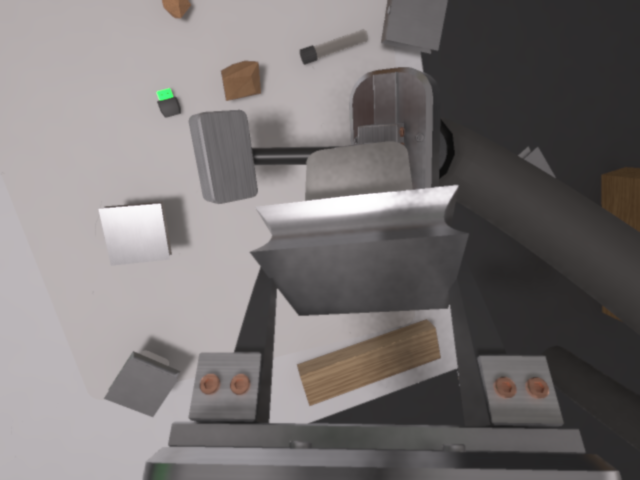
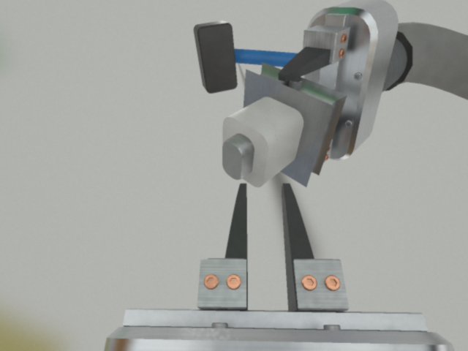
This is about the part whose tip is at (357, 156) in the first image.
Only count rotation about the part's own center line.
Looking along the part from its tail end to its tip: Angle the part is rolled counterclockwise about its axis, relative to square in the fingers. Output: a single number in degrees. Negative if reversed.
9
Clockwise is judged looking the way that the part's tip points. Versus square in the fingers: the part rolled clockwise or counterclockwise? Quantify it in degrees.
9 degrees counterclockwise
